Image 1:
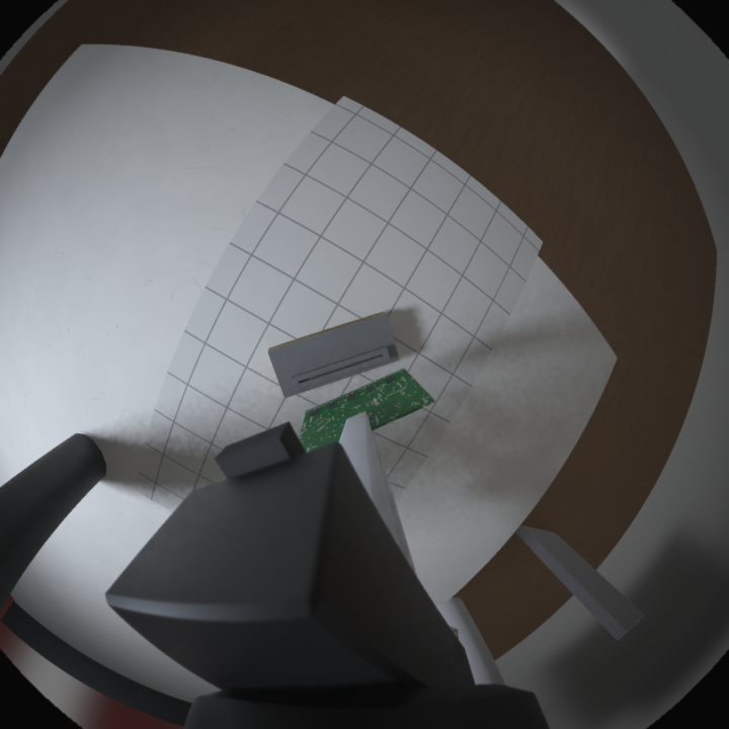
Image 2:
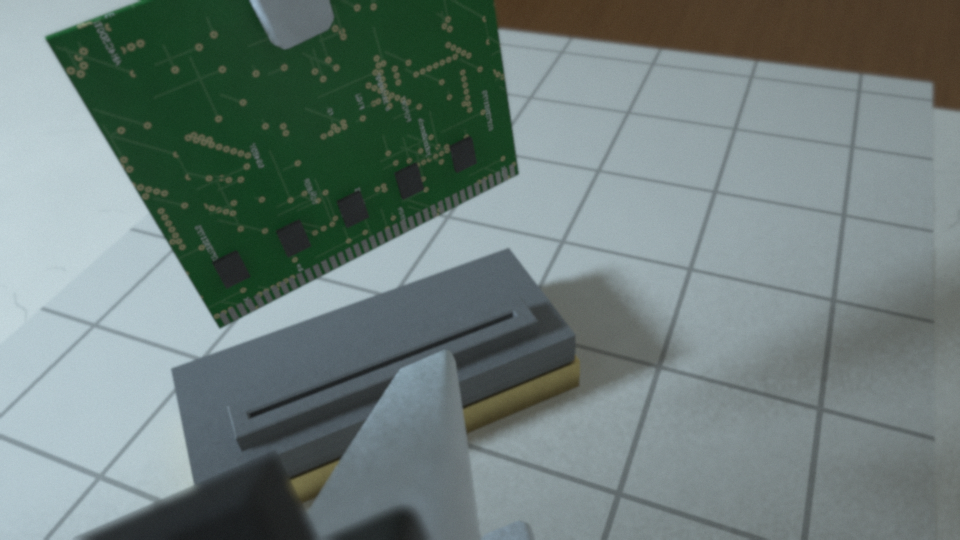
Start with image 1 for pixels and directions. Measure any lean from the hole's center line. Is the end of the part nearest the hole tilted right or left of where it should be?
right
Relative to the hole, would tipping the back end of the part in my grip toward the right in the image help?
Yes
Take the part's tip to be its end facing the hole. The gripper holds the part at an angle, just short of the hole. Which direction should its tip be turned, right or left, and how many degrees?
Left, 5.0 degrees
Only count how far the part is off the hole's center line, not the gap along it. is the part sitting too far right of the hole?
yes
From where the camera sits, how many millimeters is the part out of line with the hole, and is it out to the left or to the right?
4 mm, to the right
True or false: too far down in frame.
True
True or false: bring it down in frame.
False
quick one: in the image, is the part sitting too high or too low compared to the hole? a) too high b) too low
b
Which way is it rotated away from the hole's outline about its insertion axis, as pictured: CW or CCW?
CCW
